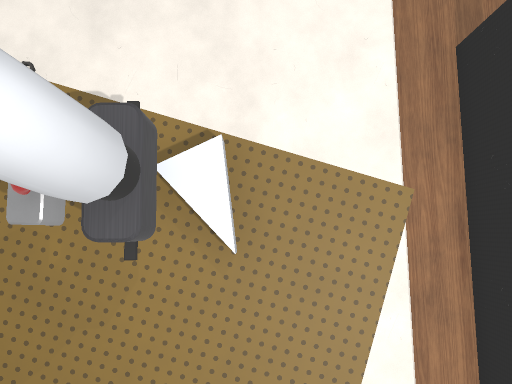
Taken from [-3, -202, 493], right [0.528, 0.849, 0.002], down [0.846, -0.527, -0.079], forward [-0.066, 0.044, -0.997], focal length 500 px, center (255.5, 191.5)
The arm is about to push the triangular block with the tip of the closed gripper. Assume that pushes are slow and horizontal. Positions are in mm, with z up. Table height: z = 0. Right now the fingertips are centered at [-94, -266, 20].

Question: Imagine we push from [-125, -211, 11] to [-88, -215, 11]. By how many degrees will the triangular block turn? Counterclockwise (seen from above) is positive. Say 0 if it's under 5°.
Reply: 0
